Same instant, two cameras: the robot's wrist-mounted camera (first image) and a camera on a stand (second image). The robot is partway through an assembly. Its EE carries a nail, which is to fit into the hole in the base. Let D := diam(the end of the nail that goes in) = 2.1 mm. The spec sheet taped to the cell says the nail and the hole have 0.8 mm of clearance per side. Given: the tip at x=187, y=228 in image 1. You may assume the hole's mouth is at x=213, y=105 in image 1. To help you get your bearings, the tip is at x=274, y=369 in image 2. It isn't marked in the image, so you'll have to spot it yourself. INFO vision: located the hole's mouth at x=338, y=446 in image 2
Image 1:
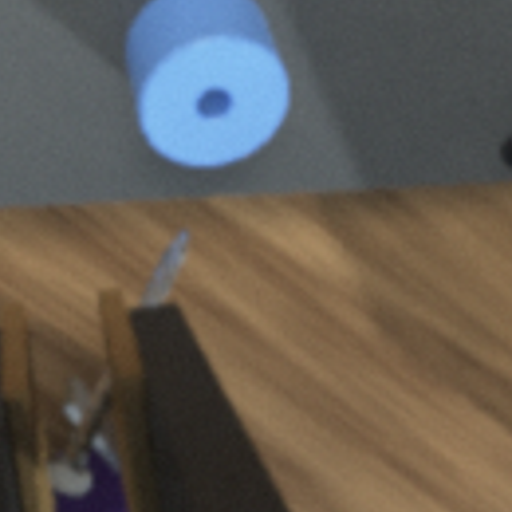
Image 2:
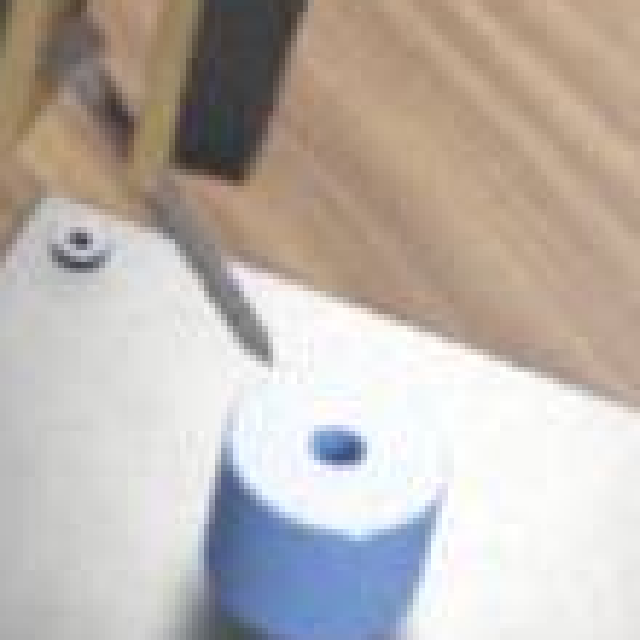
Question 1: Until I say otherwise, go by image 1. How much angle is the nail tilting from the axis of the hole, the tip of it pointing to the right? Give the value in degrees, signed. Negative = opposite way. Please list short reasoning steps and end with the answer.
Tip at x=187, y=228
30 mm back along its center line: x=71, y=463
If it were straight, that would be at x=239, y=435
The difference has a component of 173.4 px to the left
At about 11.29 px/mm, that's 173.4 / 11.29 = 15.4 mm
Its tail end leans asin(15.4 / 30) = 31° that way, so its tip points to the right
So: 31
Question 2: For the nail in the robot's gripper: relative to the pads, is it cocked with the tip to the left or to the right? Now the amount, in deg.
29° right
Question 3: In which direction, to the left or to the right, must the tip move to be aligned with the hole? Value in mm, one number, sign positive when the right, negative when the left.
5.8
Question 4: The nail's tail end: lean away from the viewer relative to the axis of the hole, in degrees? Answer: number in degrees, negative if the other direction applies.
5
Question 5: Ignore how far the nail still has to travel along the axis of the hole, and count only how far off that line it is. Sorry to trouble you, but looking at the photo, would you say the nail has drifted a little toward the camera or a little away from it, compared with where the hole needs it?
away
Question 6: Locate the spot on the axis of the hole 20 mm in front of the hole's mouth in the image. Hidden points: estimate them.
x=247, y=219
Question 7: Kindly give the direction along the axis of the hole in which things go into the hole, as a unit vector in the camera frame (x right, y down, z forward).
[-0.04, -0.68, 0.73]
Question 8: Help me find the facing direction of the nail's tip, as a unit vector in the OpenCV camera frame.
[0.43, -0.77, 0.48]
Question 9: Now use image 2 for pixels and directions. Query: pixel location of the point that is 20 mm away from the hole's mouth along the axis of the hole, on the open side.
x=386, y=238
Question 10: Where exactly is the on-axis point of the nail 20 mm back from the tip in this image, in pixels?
x=147, y=172
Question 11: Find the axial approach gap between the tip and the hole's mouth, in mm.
12.0
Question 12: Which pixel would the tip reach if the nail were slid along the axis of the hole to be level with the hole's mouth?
x=248, y=491
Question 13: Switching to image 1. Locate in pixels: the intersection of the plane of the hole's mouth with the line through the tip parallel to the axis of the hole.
x=171, y=161
